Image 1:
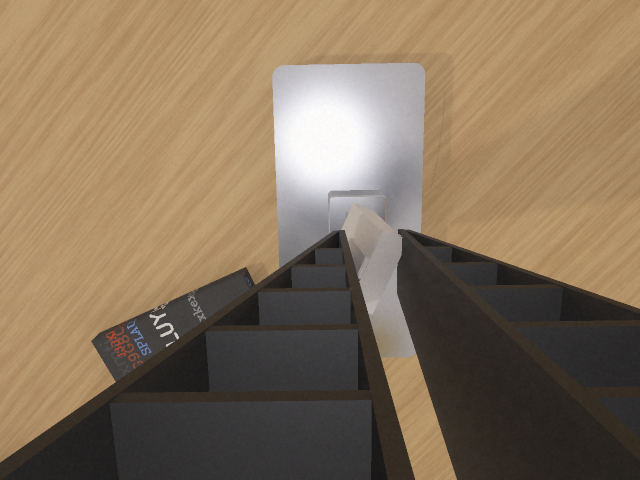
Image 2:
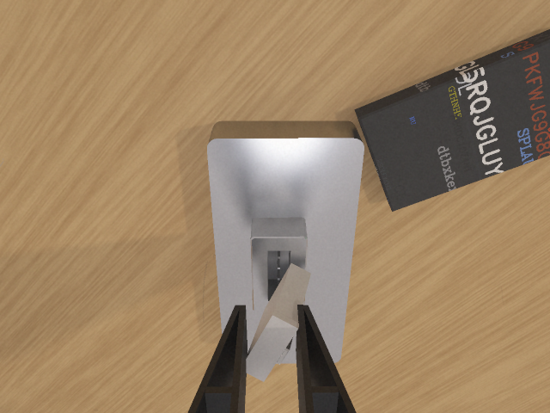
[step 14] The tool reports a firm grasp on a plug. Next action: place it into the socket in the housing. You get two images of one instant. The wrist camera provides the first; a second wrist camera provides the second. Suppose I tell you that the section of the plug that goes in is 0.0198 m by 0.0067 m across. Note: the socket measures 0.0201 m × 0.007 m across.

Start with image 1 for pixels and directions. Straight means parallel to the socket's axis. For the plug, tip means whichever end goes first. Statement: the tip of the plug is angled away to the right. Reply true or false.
false

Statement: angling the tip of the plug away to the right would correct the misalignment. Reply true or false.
true

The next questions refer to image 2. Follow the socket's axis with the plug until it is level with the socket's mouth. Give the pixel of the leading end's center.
[287, 284]

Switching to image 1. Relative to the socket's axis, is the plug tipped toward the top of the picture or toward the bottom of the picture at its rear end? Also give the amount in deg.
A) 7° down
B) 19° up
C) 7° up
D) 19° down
A

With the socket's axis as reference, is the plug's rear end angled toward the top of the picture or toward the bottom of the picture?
down

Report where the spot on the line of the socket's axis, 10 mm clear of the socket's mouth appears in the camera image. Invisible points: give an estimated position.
[359, 254]

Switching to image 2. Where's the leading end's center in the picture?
[287, 291]

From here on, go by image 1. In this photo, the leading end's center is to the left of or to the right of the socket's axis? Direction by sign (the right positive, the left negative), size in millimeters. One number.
-2.7

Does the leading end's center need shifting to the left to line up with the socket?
no

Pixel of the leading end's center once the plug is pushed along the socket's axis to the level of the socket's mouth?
[348, 235]

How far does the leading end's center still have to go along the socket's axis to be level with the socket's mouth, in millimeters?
2.9 mm

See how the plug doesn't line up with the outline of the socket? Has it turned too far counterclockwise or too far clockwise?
clockwise

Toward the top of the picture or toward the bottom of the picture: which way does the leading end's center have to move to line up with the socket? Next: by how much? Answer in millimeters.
down, 3.2 mm

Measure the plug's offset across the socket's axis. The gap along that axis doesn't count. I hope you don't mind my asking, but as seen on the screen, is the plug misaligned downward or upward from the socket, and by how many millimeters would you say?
Upward, 3.2 mm

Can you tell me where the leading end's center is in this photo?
[349, 237]

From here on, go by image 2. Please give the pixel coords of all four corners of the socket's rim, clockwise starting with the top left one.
[267, 251], [290, 250], [289, 301], [267, 301]

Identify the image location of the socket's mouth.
[278, 276]

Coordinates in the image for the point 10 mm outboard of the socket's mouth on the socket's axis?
[279, 299]

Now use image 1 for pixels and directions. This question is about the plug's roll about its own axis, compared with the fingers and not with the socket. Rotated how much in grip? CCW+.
-25°

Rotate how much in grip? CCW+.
+25°

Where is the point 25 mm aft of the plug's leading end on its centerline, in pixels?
[375, 270]

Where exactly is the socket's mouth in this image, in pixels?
[357, 245]
